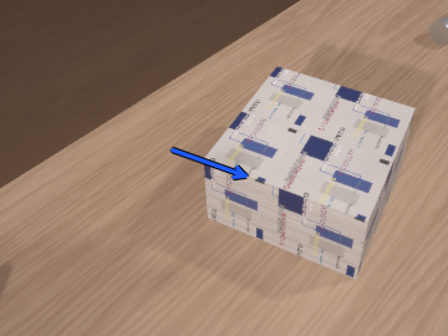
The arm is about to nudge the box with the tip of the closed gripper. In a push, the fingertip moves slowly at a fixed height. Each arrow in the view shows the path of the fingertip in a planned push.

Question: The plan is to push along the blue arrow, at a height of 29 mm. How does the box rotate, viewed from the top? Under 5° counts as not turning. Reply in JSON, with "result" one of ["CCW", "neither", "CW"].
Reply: {"result": "CCW"}
